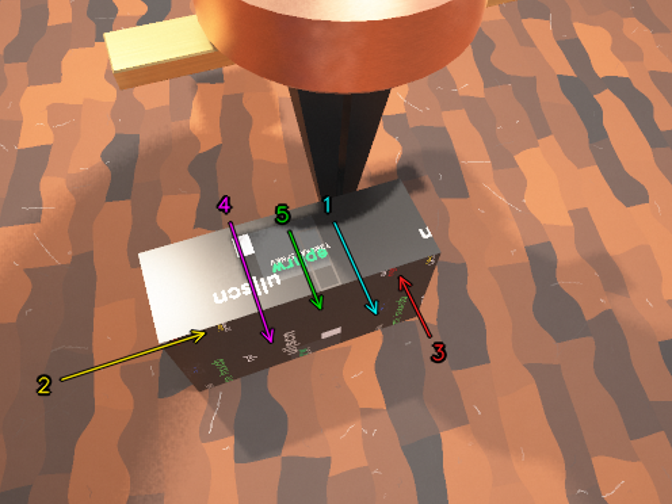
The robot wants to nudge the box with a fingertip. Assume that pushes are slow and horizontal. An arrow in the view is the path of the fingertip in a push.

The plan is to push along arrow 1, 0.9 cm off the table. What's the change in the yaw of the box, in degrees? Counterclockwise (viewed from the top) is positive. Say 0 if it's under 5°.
-36
